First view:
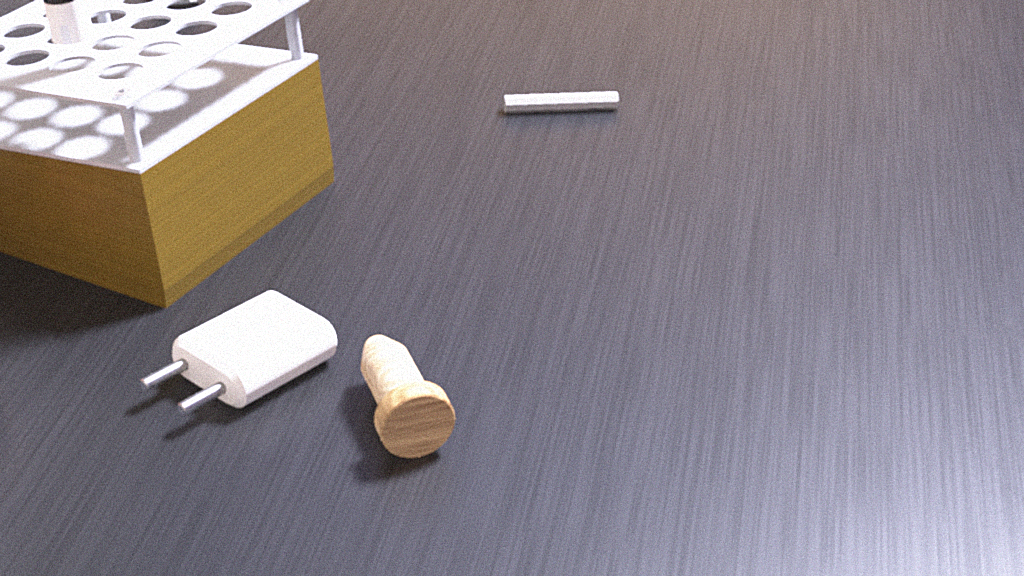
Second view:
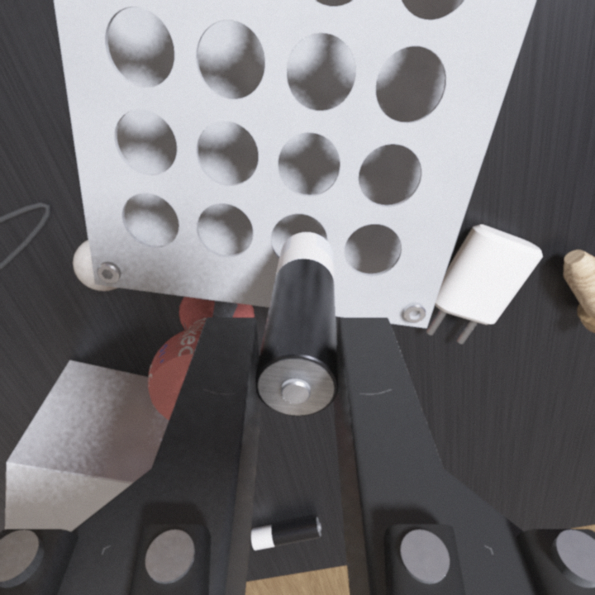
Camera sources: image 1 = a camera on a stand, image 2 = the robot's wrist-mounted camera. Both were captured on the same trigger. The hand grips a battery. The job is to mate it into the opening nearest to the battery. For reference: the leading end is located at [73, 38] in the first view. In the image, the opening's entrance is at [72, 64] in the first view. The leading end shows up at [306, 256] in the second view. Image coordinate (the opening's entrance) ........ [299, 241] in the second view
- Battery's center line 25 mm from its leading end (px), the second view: [302, 307]
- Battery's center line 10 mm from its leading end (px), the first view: [66, 11]
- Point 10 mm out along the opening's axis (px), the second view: [297, 255]
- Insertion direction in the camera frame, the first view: [0.08, 0.87, 0.49]
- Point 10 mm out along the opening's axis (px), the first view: [67, 37]
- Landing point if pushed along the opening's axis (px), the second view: [308, 241]
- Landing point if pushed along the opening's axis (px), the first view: [78, 64]
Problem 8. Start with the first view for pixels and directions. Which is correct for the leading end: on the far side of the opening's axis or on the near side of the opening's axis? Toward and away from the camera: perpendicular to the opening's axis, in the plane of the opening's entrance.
Near side
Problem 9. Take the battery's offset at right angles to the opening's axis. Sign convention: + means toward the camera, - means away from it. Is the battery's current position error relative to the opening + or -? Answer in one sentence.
The error is +.
